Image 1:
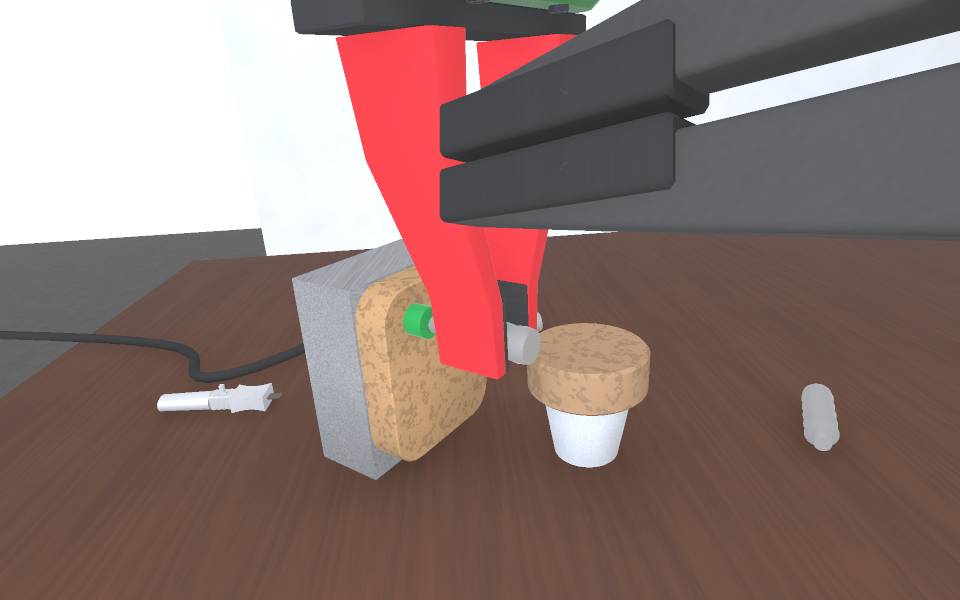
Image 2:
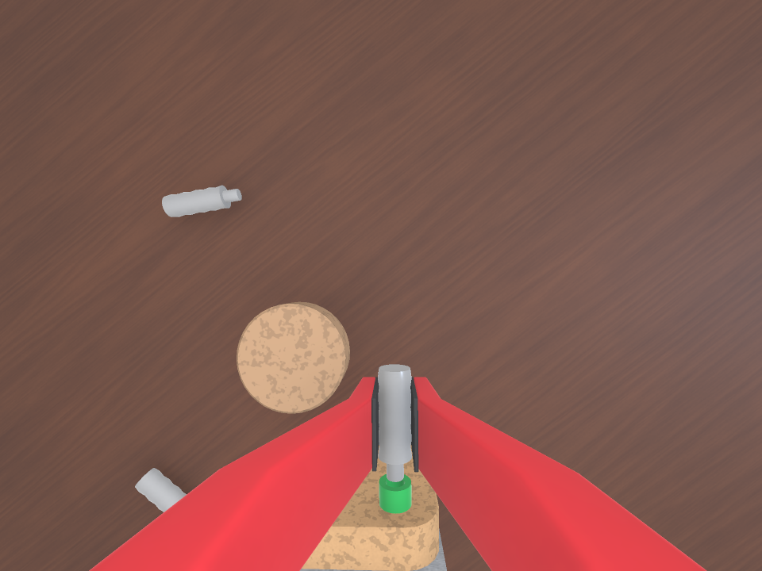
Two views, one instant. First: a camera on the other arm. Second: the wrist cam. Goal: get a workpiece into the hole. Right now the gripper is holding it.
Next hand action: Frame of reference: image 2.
It's lined up and straight, so guide it straight in.
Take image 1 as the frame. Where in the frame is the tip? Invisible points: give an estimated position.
(434, 323)
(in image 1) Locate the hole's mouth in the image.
(430, 322)
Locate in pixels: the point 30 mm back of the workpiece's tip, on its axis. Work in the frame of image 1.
(519, 344)
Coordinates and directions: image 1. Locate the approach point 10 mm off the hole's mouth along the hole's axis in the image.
(457, 329)
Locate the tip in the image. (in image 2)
(395, 477)
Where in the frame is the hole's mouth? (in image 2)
(395, 481)
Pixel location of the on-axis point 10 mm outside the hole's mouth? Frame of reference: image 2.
(394, 449)
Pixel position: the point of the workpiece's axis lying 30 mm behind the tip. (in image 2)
(394, 380)
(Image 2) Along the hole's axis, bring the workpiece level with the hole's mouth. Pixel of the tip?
(395, 481)
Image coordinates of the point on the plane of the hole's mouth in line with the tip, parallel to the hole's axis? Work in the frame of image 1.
(430, 322)
